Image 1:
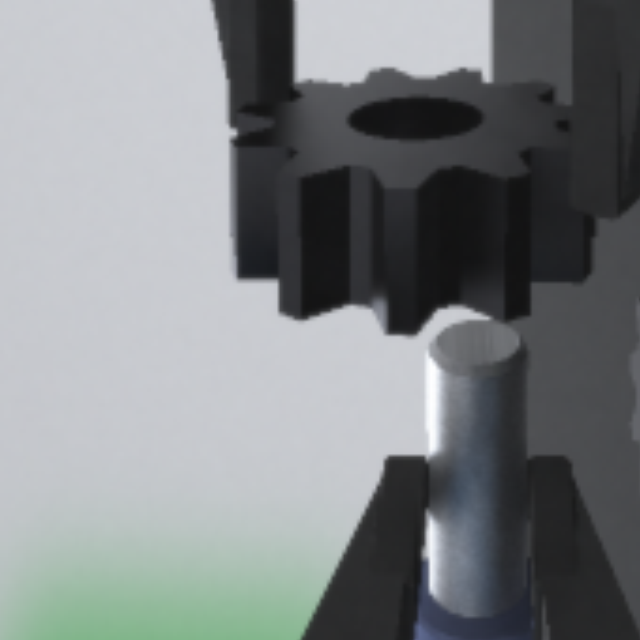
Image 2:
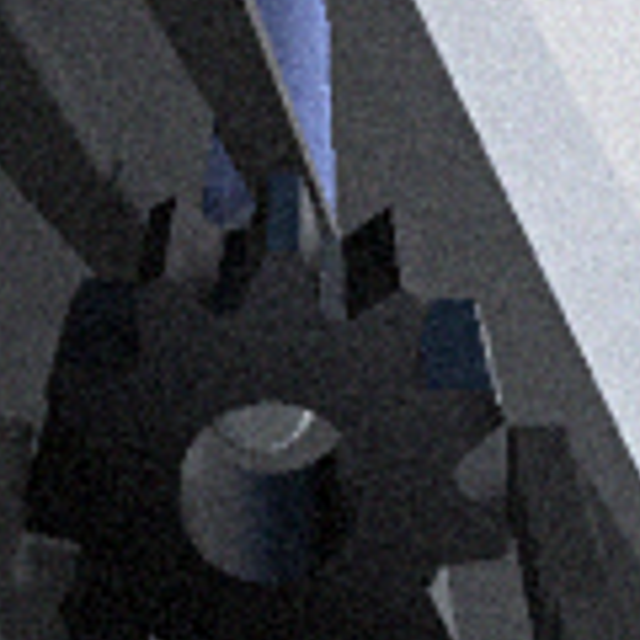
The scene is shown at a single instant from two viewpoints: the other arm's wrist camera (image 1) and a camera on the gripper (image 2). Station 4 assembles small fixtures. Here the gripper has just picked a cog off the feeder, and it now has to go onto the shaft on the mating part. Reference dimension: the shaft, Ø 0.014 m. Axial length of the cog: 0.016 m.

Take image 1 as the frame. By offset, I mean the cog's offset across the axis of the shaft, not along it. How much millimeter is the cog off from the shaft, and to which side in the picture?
8 mm to the left
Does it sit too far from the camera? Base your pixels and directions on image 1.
No.
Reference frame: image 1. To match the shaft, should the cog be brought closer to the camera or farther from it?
Farther
